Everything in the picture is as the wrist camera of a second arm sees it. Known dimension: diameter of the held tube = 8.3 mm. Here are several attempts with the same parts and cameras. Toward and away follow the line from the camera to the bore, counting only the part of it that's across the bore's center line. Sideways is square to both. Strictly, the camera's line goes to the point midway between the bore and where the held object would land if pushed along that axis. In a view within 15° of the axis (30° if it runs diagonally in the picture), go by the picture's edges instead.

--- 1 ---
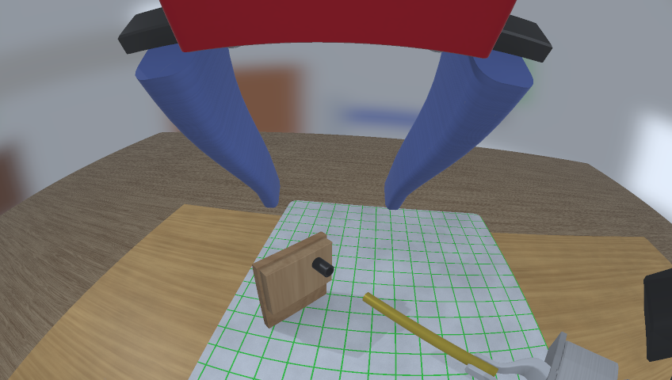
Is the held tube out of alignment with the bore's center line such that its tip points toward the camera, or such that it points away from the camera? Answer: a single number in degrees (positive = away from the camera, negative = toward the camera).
0

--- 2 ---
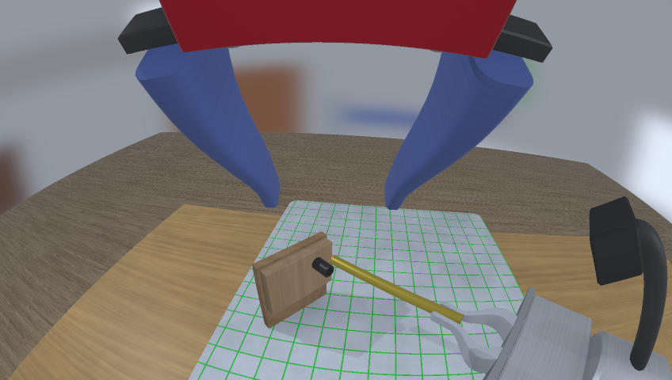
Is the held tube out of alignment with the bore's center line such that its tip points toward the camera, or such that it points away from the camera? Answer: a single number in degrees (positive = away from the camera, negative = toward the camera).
-2

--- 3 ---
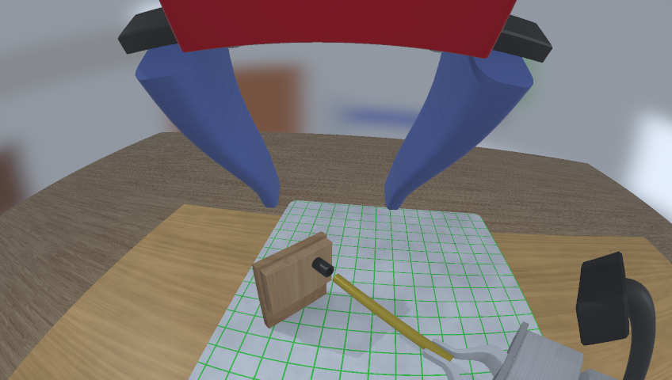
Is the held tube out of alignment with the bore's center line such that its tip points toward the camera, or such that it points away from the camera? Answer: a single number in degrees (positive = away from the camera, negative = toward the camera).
-5

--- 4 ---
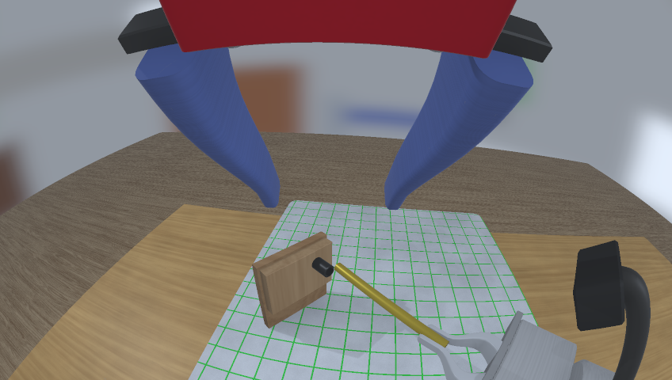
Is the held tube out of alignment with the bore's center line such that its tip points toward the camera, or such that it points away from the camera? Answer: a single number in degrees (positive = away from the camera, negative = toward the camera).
0

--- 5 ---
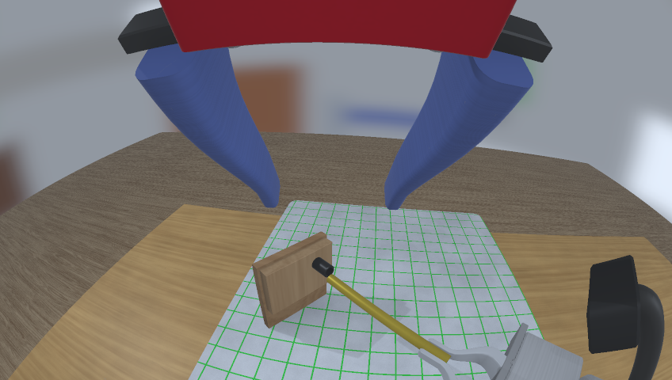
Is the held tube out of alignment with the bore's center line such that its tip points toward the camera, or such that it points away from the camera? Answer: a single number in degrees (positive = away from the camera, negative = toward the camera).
-2

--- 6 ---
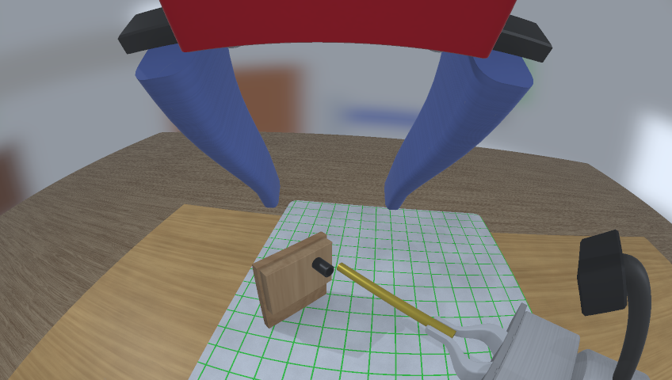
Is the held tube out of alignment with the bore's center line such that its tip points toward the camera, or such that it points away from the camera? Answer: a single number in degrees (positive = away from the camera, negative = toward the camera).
0

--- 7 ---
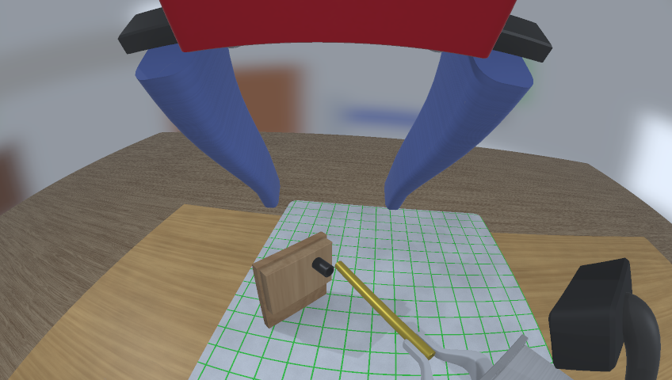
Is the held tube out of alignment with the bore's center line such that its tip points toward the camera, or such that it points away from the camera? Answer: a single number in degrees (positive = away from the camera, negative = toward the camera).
10

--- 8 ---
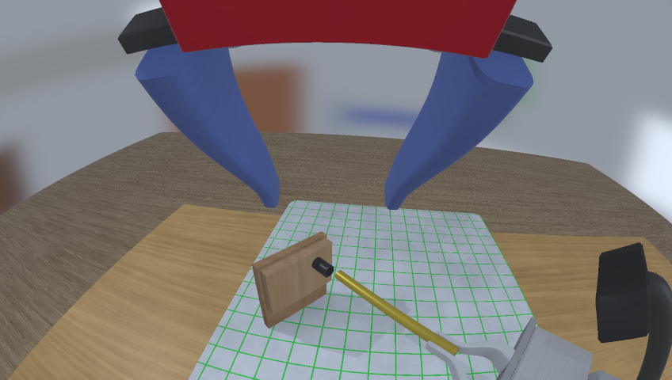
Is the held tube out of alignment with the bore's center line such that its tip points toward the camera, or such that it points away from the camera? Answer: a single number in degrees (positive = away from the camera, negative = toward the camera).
2
